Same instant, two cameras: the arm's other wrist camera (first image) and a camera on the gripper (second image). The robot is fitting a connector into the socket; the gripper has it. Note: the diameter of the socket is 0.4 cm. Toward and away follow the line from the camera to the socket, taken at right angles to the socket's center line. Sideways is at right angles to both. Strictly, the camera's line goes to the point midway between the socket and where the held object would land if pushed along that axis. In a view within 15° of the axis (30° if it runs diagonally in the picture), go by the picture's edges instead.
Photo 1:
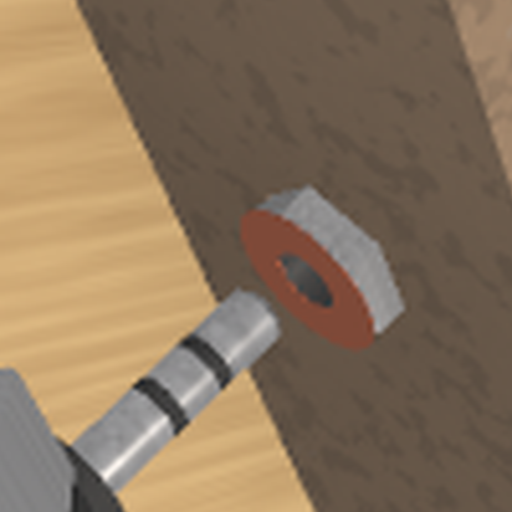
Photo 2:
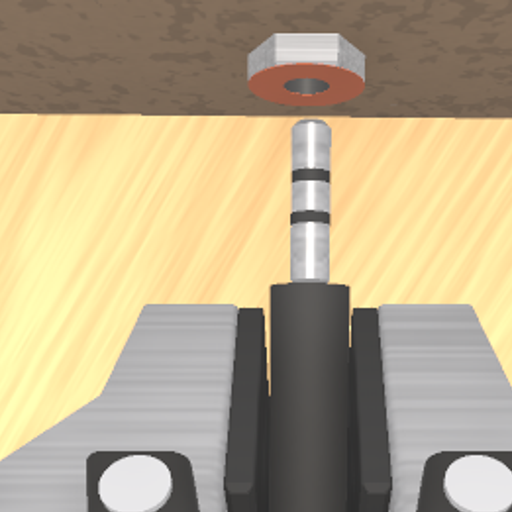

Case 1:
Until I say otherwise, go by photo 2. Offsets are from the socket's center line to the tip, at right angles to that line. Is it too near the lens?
No
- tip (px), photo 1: (262, 308)
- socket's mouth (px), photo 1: (306, 280)
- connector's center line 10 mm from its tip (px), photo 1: (134, 430)
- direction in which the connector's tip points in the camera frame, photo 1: [0.68, -0.61, 0.40]
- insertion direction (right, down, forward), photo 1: [0.68, -0.61, 0.40]
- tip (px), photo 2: (311, 122)
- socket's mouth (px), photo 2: (306, 86)
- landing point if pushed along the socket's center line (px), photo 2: (311, 91)
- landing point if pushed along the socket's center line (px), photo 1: (293, 278)

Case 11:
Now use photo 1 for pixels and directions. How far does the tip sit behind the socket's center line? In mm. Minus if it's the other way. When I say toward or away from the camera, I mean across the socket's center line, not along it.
1.2

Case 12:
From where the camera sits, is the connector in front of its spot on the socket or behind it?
behind

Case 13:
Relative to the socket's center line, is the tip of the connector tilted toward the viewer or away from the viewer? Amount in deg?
0°
